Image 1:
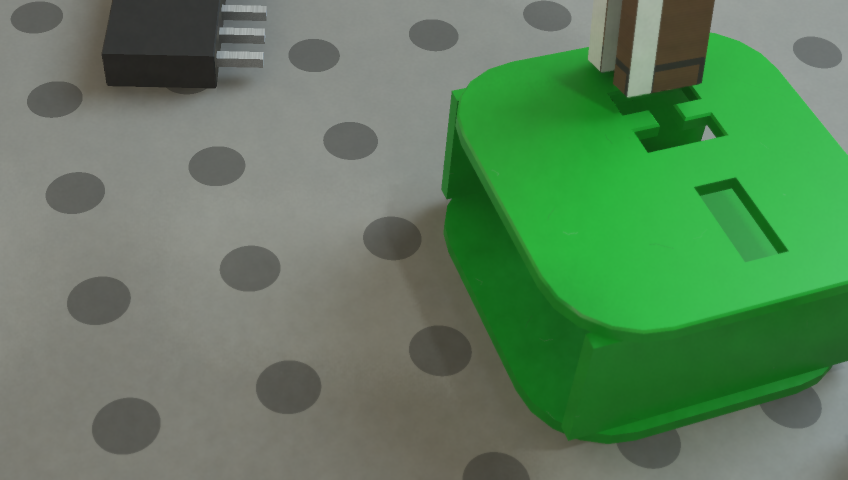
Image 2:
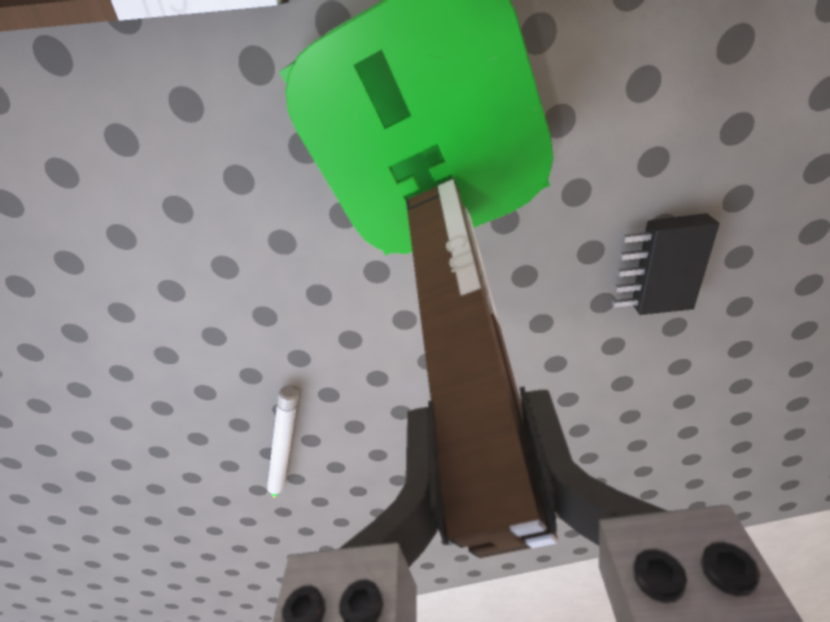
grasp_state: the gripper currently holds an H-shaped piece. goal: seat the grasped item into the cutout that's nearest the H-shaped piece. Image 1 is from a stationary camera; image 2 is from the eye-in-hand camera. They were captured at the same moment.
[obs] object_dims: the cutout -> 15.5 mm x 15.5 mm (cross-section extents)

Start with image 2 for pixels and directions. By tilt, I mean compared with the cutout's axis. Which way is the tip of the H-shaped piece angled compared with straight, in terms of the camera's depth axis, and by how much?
Toward the camera, 13°

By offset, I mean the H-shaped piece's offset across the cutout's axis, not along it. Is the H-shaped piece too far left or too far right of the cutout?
right

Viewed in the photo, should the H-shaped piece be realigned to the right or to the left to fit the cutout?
Left

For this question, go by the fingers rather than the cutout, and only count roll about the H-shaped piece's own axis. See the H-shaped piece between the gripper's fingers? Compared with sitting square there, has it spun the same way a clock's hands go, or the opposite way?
It has spun the opposite way to a clock's hands, by 13°.

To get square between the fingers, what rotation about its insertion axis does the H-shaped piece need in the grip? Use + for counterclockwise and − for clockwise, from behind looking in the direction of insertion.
-13°

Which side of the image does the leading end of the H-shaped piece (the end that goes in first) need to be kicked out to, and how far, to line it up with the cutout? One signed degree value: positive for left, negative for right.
-2°

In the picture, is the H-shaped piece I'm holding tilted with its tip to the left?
Yes

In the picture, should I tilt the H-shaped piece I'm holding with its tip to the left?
No

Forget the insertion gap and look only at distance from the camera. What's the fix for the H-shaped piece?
Move it toward the camera.
